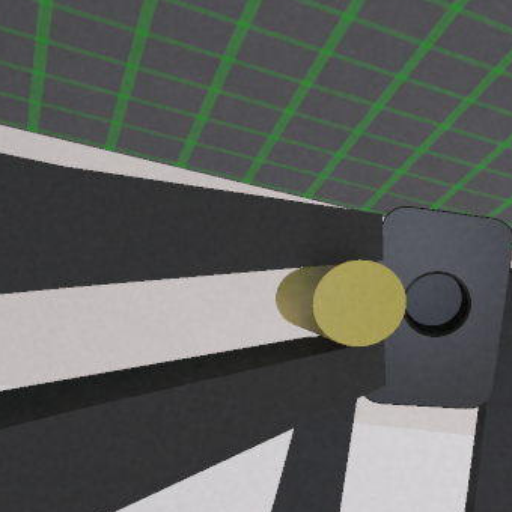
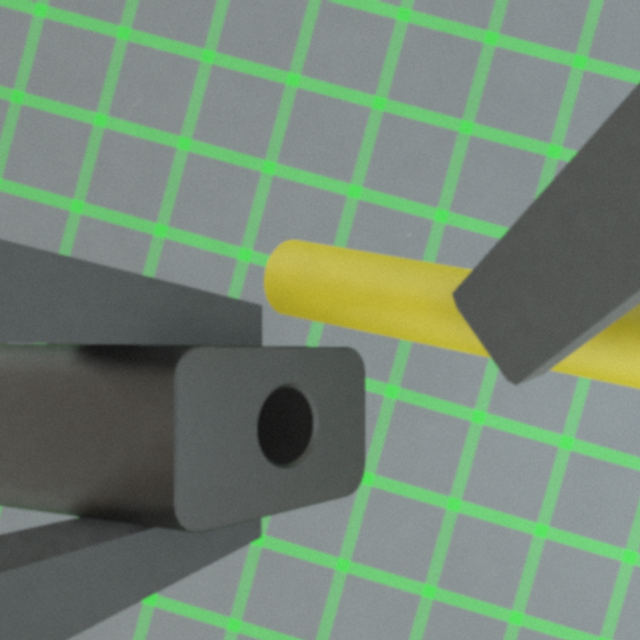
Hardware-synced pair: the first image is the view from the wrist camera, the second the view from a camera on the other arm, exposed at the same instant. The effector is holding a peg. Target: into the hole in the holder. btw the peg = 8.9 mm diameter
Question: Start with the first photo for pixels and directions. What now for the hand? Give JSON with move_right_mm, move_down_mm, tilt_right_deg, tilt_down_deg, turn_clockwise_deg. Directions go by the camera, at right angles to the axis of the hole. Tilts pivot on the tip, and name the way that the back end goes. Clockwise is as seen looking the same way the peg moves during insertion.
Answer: {"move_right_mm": 17.5, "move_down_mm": 1.5, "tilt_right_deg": -10, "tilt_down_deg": 2, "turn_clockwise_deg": 0}

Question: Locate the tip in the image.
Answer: (310, 297)

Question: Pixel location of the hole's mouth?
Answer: (436, 304)

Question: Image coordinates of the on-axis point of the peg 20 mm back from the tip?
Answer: (328, 299)

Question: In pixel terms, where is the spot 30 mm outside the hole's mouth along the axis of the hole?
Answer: (447, 320)

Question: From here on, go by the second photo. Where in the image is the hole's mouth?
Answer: (289, 425)

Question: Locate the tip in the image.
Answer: (291, 277)

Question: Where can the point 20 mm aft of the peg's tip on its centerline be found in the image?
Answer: (439, 305)

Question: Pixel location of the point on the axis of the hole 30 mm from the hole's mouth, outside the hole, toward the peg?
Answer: (512, 439)

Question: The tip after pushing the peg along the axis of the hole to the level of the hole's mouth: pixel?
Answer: (284, 277)

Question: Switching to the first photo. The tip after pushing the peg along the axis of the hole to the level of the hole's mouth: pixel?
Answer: (310, 296)

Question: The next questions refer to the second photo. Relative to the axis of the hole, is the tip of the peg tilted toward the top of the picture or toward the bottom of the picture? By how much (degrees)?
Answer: 10° up

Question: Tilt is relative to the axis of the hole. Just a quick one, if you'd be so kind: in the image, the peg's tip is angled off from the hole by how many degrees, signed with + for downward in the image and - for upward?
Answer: -10°
